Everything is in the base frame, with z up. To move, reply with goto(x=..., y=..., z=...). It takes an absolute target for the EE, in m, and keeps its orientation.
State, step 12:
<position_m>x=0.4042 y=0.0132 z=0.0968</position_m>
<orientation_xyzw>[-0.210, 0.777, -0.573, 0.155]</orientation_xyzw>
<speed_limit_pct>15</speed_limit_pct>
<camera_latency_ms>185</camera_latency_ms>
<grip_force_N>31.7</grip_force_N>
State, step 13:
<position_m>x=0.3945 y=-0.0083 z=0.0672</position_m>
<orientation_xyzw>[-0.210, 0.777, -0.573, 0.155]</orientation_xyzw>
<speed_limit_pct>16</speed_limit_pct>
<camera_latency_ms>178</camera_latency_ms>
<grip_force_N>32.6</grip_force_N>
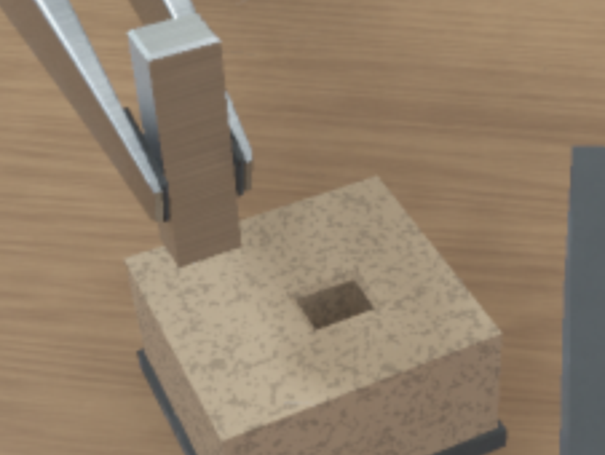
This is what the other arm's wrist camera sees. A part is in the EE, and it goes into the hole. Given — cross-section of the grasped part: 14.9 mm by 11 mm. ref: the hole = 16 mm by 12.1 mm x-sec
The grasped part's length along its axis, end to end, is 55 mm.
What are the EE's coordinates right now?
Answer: x=0.3945 y=-0.0083 z=0.0672
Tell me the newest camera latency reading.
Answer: 178 ms
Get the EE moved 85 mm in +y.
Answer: goto(x=0.3945, y=0.0767, z=0.0672)
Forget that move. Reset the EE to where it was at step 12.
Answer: goto(x=0.4042, y=0.0132, z=0.0968)
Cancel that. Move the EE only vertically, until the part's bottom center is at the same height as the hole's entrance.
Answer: goto(x=0.3945, y=-0.0083, z=0.0366)
